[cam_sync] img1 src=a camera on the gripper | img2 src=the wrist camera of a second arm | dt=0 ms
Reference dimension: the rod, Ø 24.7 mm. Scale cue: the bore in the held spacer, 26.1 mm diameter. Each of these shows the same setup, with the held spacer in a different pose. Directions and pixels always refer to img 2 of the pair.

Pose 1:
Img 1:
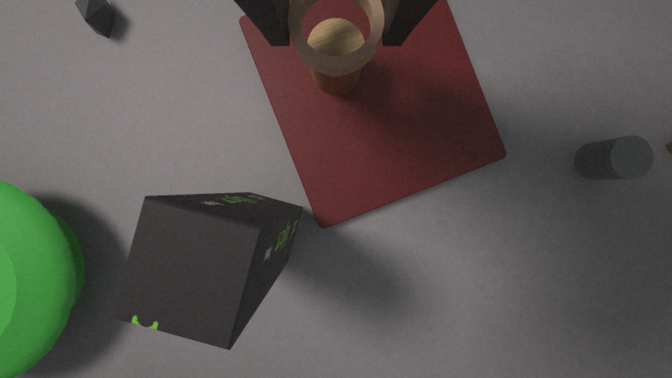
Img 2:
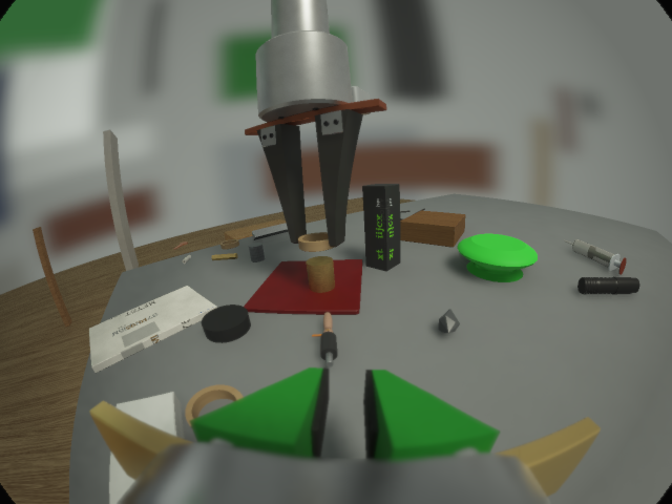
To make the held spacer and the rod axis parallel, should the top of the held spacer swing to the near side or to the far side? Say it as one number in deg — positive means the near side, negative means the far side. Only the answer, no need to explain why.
0.0
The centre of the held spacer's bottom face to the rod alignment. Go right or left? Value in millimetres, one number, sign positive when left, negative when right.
0.0
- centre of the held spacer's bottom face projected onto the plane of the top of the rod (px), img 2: (319, 260)

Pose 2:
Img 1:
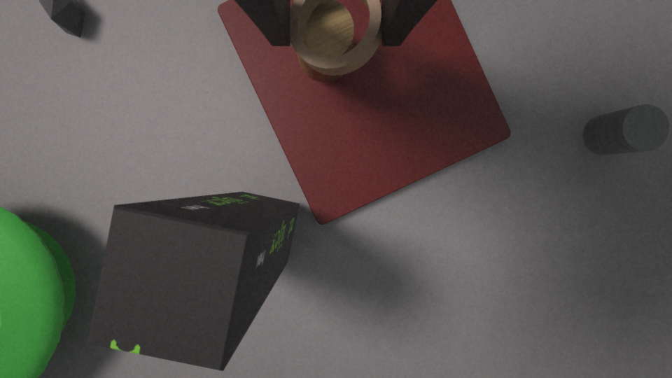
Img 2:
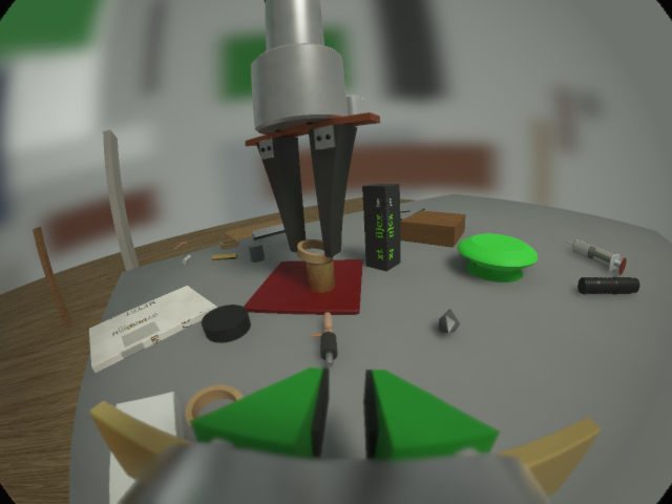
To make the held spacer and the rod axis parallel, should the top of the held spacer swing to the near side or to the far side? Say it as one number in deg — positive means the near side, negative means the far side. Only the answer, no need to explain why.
-8.9
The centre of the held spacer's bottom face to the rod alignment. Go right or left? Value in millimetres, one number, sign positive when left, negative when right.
-3.4
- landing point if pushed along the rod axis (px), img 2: (315, 259)

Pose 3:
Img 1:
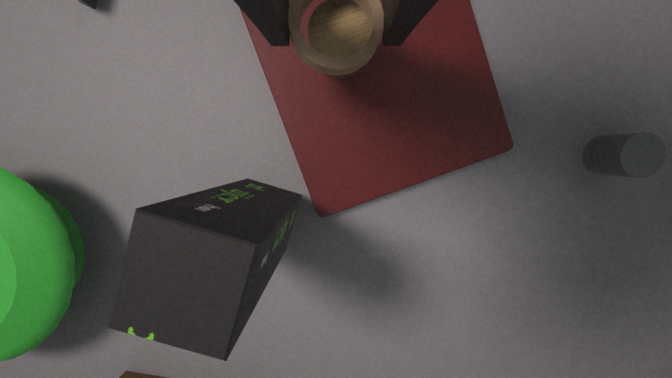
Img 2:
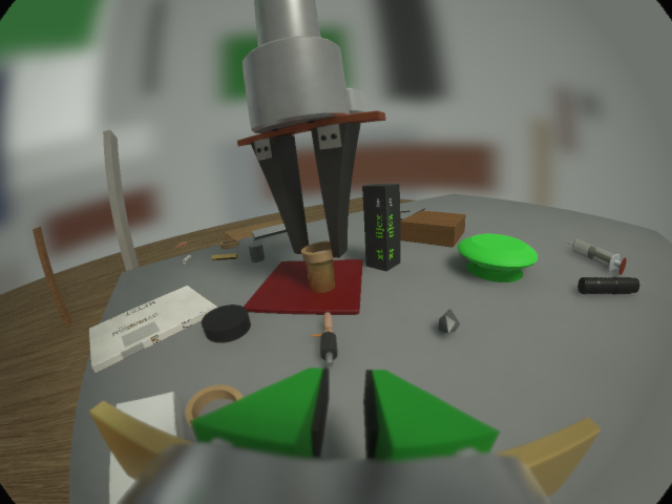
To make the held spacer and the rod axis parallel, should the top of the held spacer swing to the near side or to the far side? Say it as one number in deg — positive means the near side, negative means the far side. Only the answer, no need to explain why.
-0.8
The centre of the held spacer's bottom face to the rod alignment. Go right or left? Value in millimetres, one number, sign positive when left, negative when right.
2.3
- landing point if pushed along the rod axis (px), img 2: (321, 260)

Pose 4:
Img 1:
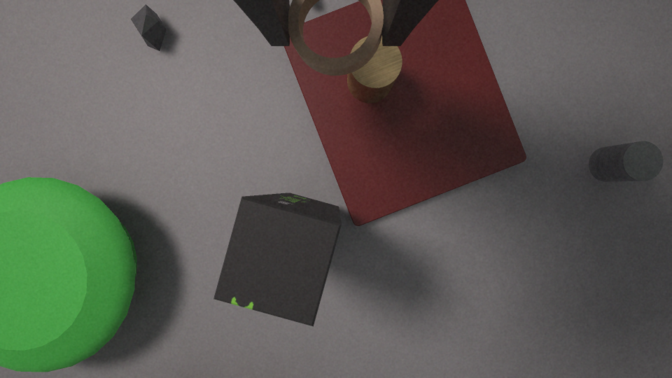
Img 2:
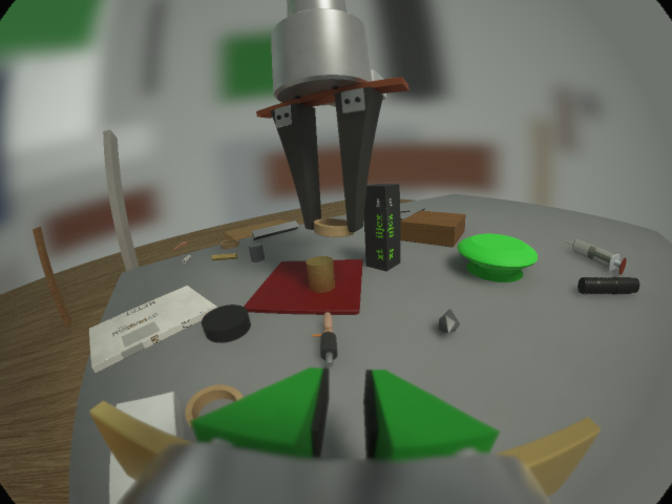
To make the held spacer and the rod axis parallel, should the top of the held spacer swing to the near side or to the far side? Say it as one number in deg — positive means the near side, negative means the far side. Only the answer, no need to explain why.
-0.6
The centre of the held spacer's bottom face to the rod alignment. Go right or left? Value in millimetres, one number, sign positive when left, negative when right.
15.0
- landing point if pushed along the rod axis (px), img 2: (336, 263)
